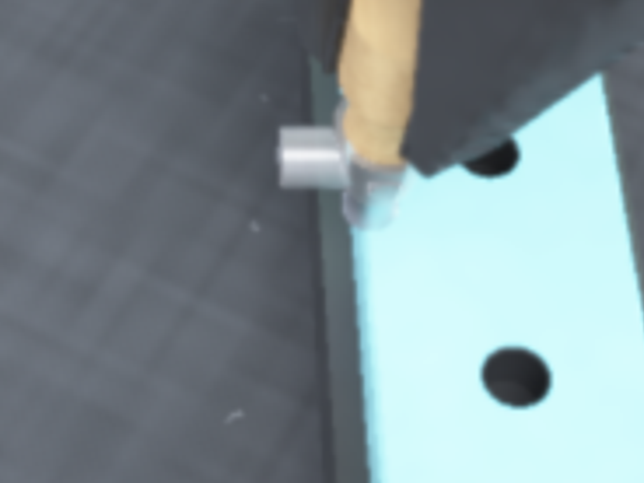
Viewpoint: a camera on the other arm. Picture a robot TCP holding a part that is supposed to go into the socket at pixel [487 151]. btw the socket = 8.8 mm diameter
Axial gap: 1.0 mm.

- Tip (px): (370, 207)
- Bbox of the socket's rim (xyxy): [456, 126, 518, 177]
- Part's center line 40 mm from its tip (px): (402, 52)
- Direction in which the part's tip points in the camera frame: [-0.03, 0.47, 0.88]
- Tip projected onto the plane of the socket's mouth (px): (369, 211)

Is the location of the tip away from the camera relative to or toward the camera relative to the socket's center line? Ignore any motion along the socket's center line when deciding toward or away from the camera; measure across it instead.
Toward

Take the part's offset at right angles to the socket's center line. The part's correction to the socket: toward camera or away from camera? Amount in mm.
Away from camera, 14 mm.

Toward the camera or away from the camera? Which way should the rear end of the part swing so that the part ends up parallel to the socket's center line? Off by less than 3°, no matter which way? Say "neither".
Away

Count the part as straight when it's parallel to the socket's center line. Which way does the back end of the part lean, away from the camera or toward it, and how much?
Toward the camera, 6 degrees.

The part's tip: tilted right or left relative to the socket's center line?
Left
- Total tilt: 7°
